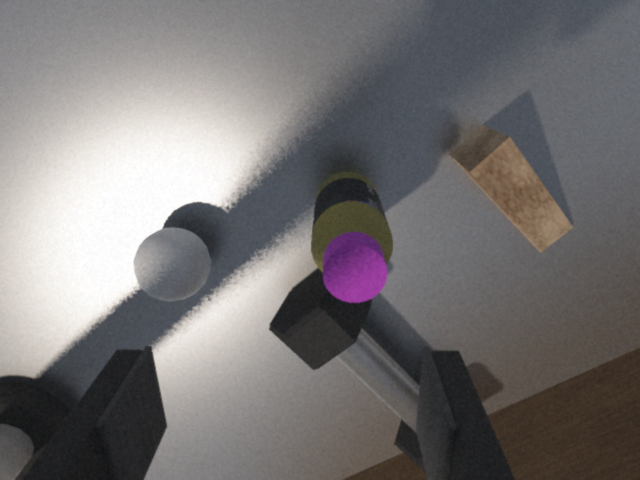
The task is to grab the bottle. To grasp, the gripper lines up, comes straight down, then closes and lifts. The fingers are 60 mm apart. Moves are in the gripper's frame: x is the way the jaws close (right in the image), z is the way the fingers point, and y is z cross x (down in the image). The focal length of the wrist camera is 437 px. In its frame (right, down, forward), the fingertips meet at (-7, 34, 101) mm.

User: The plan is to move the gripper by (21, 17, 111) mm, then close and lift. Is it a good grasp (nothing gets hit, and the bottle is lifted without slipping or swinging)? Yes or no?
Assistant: Yes

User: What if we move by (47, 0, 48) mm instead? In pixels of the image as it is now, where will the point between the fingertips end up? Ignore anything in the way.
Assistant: (444, 286)

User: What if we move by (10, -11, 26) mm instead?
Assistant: (330, 289)

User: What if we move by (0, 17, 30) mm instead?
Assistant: (299, 363)

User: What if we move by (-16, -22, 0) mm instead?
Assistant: (210, 307)

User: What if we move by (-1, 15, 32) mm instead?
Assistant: (298, 353)

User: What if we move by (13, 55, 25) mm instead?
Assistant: (341, 467)
